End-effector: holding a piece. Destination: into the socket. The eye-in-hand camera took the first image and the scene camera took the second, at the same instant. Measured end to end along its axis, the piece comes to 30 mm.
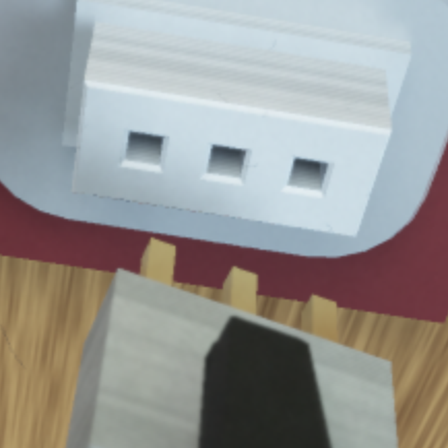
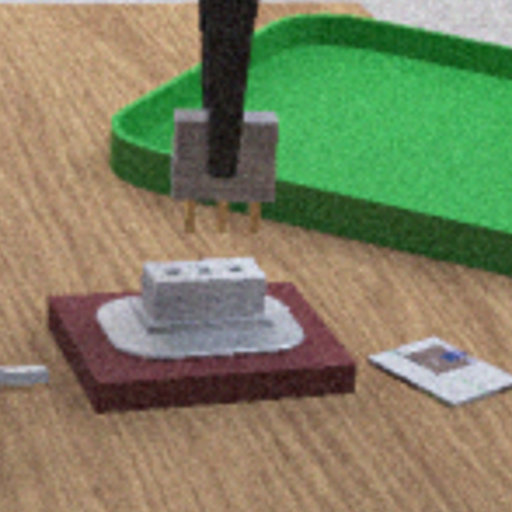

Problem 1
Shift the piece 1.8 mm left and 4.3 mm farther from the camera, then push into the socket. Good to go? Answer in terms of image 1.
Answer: No. That move goes the wrong way. Tilt the piece's rear end 2° farther from the camera, pivoting on its tip. Turn it 12° counterclockwise, as seen from its rear end. Shift the piece 1.8 mm left and 4.3 mm closer to the camera. Then guide it straight in.
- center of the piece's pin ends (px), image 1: [239, 280]
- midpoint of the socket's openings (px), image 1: [225, 164]
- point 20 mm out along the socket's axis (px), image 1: [218, 304]
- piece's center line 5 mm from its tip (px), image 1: [238, 315]
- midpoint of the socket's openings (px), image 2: [204, 269]
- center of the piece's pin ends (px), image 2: [221, 232]
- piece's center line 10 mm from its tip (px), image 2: [223, 194]
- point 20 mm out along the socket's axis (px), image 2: [209, 196]
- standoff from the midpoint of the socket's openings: 11.8 mm
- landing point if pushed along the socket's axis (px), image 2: [218, 275]
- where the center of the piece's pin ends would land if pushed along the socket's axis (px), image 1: [242, 201]

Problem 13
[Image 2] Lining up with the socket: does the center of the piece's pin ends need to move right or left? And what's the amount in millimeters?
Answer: 3.5 mm left

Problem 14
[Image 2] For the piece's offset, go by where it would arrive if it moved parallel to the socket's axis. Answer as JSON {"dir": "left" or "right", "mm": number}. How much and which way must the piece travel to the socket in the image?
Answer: {"dir": "left", "mm": 3.5}

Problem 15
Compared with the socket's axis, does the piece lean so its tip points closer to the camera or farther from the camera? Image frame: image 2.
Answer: closer
